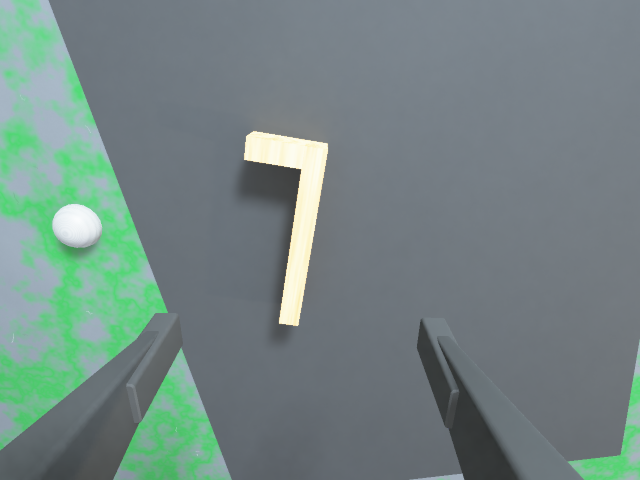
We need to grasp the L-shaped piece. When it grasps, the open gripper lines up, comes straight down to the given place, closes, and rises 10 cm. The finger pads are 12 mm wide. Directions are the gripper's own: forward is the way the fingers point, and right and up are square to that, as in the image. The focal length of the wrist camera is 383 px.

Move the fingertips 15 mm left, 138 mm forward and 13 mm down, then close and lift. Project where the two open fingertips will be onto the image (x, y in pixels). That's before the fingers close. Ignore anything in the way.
(226, 231) and (352, 234)

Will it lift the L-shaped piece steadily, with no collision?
Yes
